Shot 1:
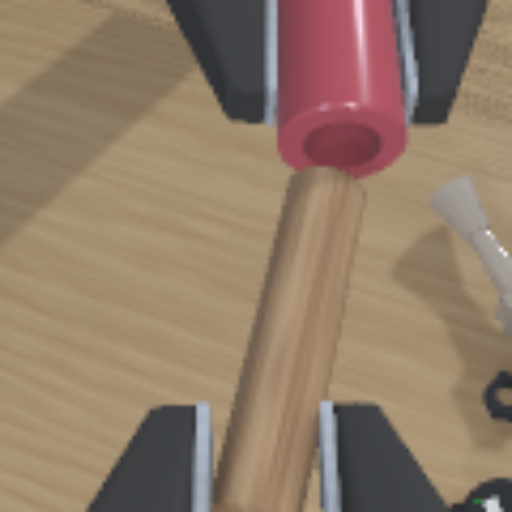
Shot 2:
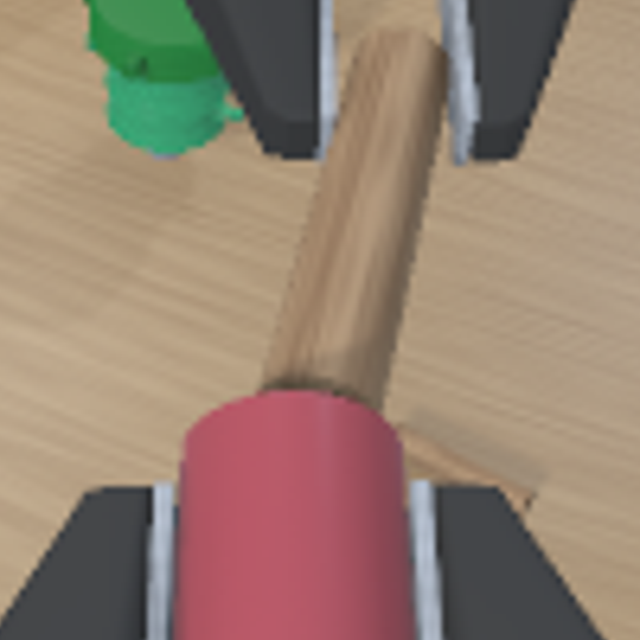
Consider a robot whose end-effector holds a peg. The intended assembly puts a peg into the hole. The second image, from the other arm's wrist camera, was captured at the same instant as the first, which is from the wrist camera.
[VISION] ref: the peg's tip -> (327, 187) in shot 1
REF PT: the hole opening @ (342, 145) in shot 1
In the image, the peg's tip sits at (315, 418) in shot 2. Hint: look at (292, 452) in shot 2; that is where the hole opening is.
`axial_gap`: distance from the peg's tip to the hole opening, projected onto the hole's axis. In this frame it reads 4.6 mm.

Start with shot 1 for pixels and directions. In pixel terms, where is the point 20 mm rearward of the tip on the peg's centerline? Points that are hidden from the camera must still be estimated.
(295, 332)
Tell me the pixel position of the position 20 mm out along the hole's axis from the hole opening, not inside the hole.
(350, 291)
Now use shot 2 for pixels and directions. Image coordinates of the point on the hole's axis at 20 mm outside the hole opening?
(290, 250)
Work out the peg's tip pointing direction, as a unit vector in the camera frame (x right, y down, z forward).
[-0.20, 0.61, -0.77]
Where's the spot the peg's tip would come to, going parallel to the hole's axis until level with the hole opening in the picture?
(317, 468)
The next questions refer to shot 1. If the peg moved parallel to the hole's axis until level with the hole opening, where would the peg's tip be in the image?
(326, 156)
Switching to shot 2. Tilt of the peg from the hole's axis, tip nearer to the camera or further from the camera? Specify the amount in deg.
0°
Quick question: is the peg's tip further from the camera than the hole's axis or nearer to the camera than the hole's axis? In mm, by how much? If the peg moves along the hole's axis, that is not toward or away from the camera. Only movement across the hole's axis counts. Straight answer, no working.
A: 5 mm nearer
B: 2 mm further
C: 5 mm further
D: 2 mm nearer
B
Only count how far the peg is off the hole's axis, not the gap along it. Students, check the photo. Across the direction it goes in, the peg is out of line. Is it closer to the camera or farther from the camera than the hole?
Farther
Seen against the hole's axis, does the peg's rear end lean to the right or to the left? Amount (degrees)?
13° right
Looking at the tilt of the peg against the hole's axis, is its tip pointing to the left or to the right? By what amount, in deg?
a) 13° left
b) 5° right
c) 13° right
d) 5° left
a
